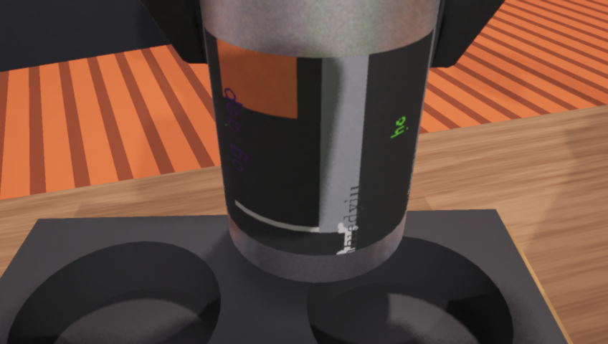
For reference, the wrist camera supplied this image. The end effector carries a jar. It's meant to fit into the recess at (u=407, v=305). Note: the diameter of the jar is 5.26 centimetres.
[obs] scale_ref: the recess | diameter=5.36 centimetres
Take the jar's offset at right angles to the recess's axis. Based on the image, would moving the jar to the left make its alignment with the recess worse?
Yes
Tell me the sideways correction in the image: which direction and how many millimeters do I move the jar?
Right, 27.6 mm
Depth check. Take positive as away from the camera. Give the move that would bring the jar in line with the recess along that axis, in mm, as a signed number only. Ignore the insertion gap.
-23.2
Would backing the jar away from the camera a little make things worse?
Yes
